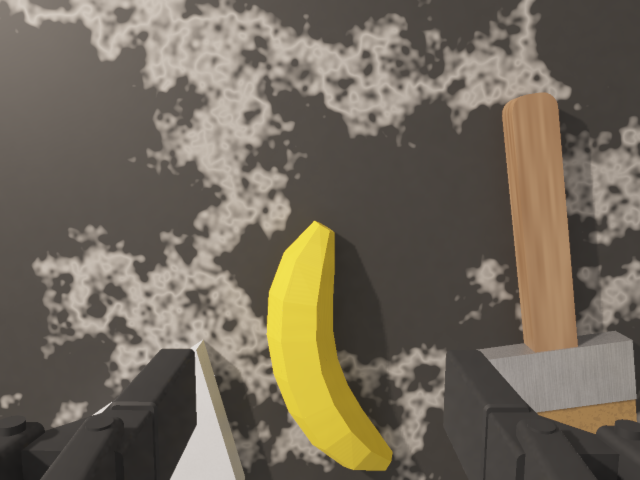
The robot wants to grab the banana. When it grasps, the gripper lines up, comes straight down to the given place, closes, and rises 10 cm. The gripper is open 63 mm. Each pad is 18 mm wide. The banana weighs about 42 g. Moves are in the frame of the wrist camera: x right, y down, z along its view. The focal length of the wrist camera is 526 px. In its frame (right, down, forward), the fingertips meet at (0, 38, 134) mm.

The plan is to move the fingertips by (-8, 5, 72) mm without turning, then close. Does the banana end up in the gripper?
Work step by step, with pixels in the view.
Open fingertips: (218, 349) and (379, 350)
Their height above the table: 27 mm
Way in: clear.
Between the pads: nothing. They close 3 mm short of it.
Answer: No
